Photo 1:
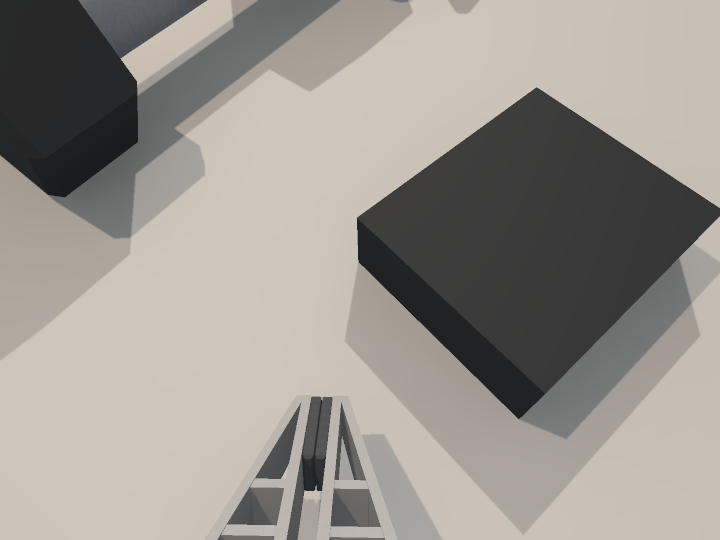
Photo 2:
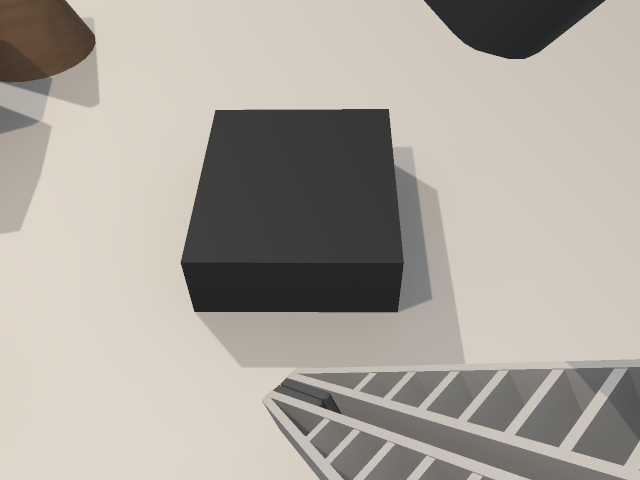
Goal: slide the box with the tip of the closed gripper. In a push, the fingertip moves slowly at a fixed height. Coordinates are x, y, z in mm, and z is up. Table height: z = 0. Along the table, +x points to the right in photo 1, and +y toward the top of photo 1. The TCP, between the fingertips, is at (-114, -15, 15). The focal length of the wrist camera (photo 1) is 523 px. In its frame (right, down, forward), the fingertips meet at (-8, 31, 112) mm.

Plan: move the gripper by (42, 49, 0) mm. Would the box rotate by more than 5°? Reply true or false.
true

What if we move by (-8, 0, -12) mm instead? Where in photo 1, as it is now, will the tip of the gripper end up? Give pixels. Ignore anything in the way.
(290, 425)

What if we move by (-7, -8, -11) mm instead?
(293, 462)

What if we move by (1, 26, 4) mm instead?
(330, 296)

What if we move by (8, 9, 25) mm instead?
(356, 327)

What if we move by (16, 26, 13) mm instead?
(394, 277)

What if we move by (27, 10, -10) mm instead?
(440, 379)
